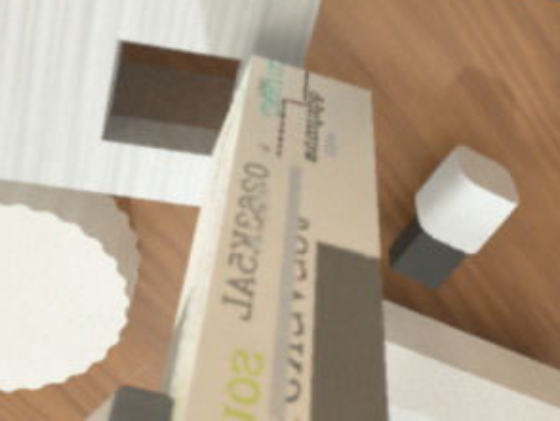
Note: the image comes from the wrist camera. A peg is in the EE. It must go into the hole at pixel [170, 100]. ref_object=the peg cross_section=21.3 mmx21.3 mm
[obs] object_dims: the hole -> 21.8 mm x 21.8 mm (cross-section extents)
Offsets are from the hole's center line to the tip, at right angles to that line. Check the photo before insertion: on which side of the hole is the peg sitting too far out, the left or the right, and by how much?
The right, 21 mm
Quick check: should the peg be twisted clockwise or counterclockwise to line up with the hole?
counterclockwise
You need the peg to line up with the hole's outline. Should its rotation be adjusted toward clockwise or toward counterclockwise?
It should be adjusted toward counterclockwise.
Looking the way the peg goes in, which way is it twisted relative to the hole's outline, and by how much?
Clockwise, 7°
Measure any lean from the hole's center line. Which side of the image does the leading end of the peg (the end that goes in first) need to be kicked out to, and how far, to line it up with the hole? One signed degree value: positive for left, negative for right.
3°
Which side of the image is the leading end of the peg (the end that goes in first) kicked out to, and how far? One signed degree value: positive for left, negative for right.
-3°
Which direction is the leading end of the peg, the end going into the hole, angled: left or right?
right
